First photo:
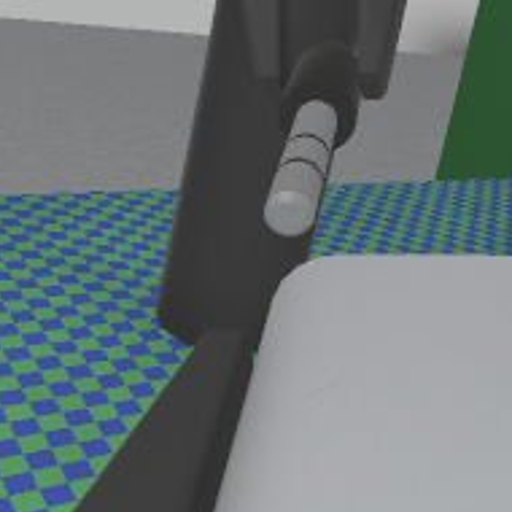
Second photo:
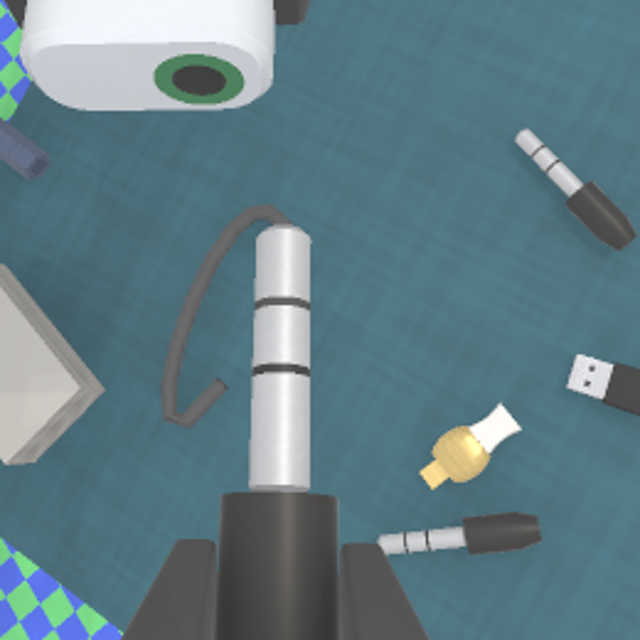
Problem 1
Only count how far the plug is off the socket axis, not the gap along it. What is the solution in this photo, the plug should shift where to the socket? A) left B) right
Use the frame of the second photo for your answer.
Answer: A
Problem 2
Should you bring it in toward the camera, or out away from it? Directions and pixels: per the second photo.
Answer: Out away from it
